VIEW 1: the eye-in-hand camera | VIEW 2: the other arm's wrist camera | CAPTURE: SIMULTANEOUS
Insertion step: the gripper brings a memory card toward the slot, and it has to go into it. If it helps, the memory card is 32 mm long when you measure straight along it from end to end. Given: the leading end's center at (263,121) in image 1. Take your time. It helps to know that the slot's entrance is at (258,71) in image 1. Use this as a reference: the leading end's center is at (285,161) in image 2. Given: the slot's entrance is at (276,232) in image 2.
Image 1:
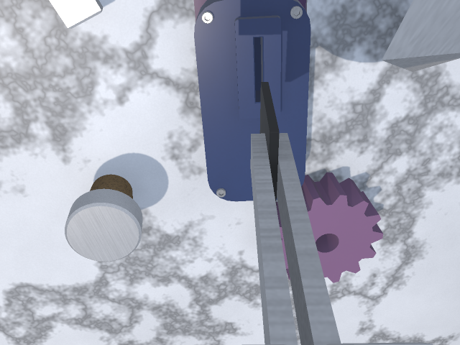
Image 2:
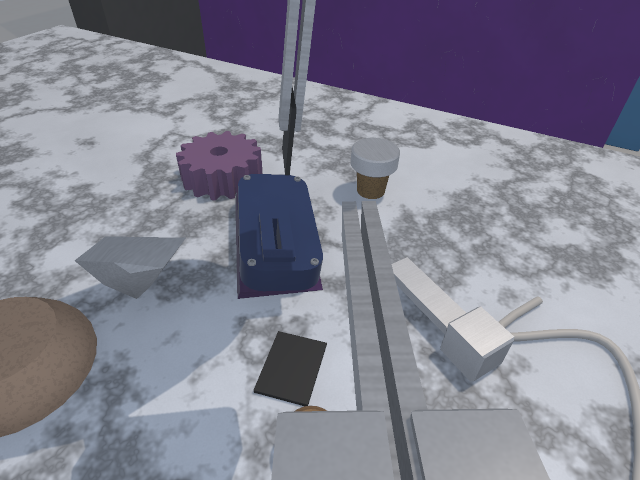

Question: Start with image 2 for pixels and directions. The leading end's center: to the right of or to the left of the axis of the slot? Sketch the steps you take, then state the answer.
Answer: Leading end at (285,161), slot at (276,232)
Gap along the axis ≈ 43.3 mm
Pushed straight in, it lands at (278,231)
Its miss has a component of 1.9 px right
Scale that way ≈ 1.88 px/mm
Offset = 1.9 / 1.88 = 1.0 mm
=> Right
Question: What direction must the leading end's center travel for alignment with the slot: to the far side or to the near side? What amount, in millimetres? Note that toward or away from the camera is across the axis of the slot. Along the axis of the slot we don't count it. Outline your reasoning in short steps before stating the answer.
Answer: Image 2: leading end at (285,161), slot at (276,232)
Image 1: leading end at (263,121), slot at (258,71)
Let g be the gap along the axis, d the offset away from image 2's camera, and s the offset to the right in image 2
s ≈ 1.0 mm
In image 2 it looks 33.6 mm out along the axis: 0.76 g + 0.64 d = 33.6
In image 1 it looks 14.3 mm out along the axis: 0.32 g + 0.91 d - 0.27 s = 14.3
Solving: g = 43.7 mm, d = 0.7 mm
=> 0.7 mm to the near side
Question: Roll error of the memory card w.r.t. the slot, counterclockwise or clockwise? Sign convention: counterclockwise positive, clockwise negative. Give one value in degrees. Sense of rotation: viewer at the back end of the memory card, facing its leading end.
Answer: -2
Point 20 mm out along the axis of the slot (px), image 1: (262,90)
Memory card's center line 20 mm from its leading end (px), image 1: (268,154)
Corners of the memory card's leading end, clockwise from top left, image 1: (260,81), (268,81), (266,156), (259,156)
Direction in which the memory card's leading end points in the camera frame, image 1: [0.00, -0.52, 0.85]
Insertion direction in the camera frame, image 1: [0.00, -0.52, 0.85]
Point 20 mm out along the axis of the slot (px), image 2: (279,202)
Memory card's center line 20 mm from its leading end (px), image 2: (289,122)
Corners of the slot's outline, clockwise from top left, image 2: (272,217), (277,218), (281,248), (275,248)
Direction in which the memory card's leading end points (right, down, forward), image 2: [-0.13, 0.75, 0.65]
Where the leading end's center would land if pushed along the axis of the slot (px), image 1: (256,72)
